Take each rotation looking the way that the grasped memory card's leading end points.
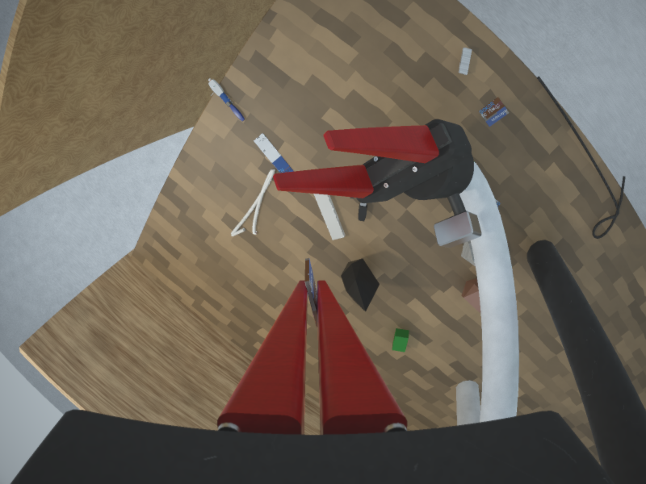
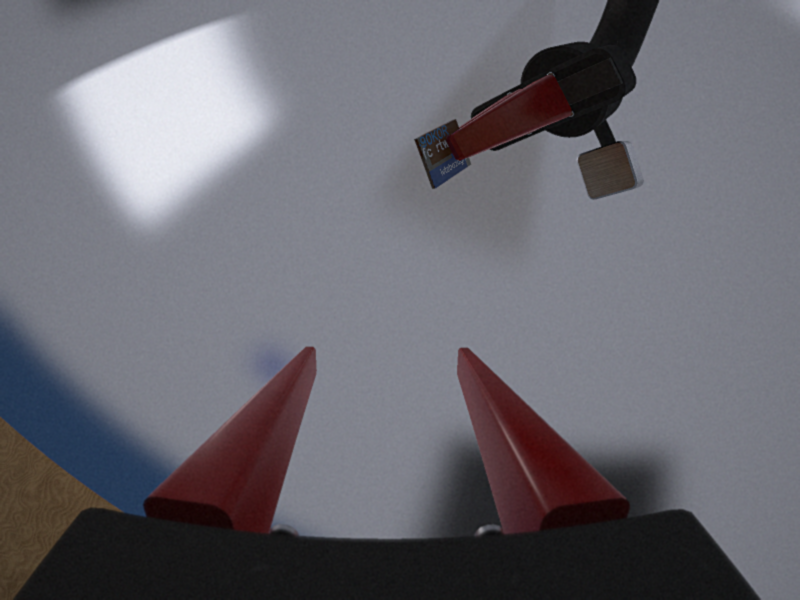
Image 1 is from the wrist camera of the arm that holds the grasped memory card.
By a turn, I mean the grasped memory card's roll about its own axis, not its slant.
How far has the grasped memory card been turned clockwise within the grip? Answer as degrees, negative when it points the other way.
-12.9
